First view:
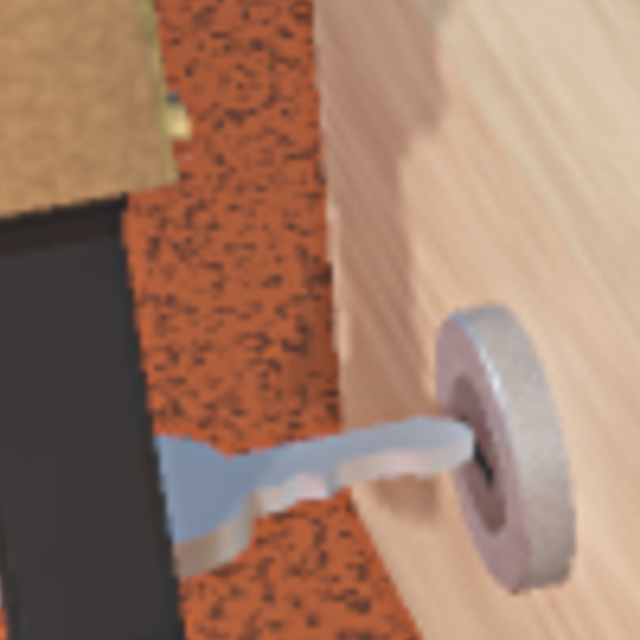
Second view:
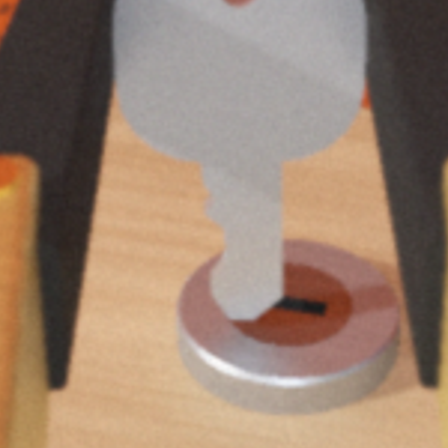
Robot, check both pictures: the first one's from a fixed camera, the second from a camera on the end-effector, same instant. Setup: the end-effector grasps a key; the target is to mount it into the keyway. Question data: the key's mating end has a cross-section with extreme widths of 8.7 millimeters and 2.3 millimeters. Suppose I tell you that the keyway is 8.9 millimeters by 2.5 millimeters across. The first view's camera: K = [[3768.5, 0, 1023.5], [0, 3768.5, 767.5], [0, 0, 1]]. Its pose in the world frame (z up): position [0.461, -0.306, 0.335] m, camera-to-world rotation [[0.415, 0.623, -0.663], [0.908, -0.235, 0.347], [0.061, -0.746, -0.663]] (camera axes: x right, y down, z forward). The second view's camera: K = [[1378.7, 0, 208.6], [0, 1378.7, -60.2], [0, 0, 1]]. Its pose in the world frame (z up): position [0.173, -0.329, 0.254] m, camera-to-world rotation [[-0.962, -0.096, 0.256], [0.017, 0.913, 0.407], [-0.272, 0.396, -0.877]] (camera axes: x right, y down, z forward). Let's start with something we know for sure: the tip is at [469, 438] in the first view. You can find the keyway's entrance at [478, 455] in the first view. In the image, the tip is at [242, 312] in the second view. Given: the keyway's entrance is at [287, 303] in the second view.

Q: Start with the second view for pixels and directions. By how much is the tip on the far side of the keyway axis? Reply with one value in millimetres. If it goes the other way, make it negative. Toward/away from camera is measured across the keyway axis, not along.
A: -4.1
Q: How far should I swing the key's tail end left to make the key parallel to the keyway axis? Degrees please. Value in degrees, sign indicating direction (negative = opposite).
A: 0
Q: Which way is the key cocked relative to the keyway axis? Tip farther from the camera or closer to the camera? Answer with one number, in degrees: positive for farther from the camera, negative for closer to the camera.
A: 0
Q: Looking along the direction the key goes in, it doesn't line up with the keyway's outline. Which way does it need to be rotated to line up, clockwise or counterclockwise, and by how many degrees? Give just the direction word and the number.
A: clockwise 15
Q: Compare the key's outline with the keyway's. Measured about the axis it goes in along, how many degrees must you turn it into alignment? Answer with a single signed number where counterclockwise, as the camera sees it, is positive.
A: -15 degrees
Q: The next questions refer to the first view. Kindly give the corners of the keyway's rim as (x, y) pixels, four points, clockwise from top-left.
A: [461, 415], [494, 472], [494, 495], [463, 437]
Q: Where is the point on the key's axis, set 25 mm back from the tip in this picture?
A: [186, 498]
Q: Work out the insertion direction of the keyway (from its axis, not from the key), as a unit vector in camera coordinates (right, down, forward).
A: [0.91, -0.23, 0.35]
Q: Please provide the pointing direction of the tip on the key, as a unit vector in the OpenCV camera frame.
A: [0.91, -0.23, 0.35]
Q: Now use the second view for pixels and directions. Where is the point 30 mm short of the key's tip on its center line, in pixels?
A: [239, 76]
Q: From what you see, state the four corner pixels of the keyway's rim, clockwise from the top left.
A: [252, 290], [328, 303], [324, 317], [247, 304]
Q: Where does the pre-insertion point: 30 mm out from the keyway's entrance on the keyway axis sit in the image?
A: [289, 74]
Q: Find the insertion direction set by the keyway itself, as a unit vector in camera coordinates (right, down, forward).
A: [0.02, 0.91, 0.41]
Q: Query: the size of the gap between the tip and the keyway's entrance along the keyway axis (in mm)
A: 2.0 mm
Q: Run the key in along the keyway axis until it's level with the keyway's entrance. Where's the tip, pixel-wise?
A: [242, 326]
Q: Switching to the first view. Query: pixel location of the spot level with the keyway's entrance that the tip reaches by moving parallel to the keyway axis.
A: [491, 434]
